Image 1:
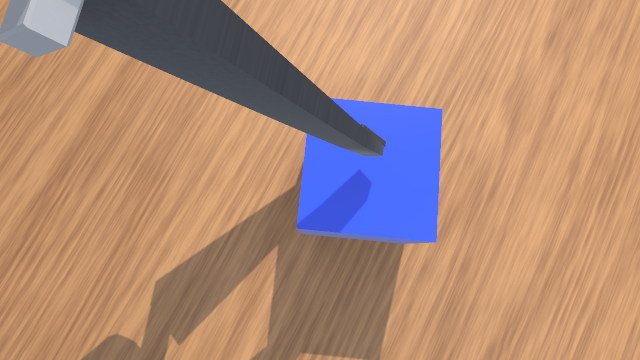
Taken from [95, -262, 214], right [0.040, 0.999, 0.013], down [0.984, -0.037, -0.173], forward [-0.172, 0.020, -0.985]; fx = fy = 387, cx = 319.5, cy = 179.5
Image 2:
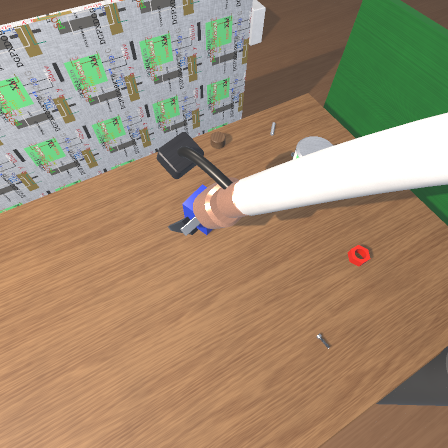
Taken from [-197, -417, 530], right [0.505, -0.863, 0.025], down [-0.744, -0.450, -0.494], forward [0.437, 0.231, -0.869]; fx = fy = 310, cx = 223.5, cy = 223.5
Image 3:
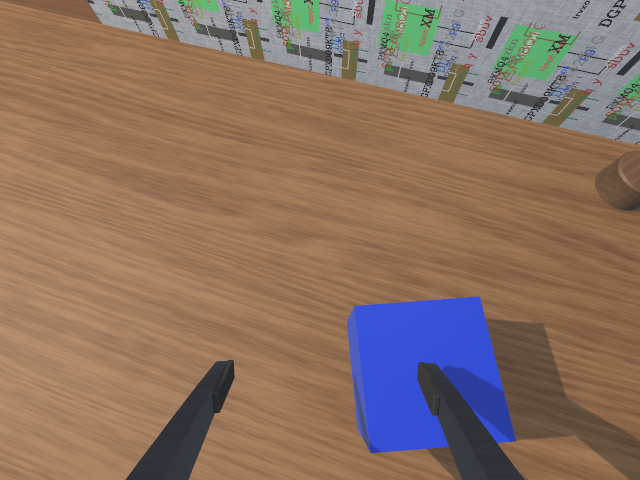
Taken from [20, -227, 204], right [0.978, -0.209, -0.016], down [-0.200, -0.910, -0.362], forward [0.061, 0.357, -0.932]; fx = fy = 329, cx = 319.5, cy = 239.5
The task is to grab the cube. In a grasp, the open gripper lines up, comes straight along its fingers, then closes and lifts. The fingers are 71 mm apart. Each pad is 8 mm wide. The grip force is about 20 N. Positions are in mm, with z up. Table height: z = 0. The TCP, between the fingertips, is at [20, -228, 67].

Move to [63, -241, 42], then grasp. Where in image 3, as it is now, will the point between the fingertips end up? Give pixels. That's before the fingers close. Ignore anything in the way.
[423, 378]

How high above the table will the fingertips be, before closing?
42 mm

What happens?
It's held firmly, and lifts cleanly.

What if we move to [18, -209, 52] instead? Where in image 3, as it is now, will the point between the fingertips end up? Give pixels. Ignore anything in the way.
[311, 326]

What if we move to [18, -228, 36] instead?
[320, 370]

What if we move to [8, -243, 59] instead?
[302, 416]

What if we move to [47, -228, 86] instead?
[400, 352]

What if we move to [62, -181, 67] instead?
[393, 237]

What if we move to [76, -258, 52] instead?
[474, 415]

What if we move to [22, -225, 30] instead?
[327, 361]
